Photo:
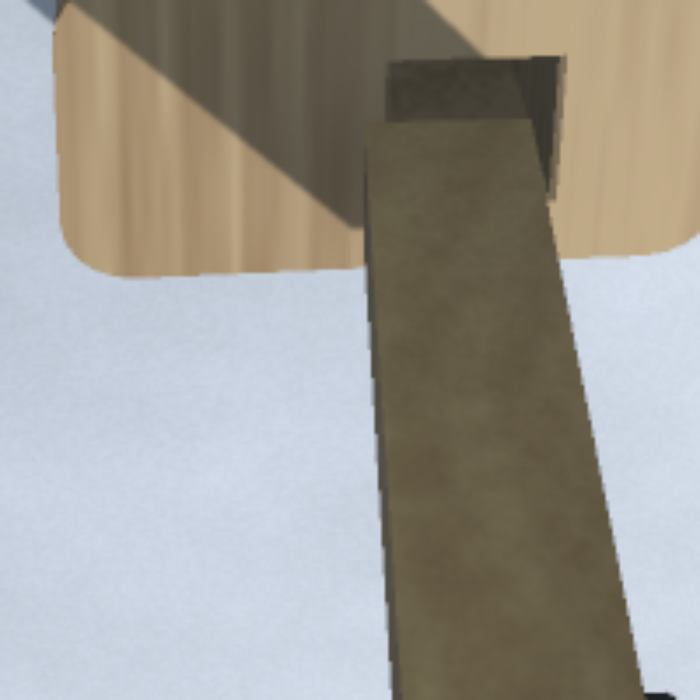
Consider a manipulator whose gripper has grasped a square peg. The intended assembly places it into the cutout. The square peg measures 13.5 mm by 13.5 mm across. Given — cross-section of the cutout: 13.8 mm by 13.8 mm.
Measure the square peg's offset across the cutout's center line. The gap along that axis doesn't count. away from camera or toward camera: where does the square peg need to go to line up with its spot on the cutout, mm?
toward camera, 3.0 mm
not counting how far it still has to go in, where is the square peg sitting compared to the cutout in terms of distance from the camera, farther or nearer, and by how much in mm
farther, 3.0 mm
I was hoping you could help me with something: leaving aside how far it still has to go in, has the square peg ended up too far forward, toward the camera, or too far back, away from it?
back
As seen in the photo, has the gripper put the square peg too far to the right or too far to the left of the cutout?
It has put it too far to the left.
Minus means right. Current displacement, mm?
3.1 mm
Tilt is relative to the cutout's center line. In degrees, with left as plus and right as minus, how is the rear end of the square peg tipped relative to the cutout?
+4°
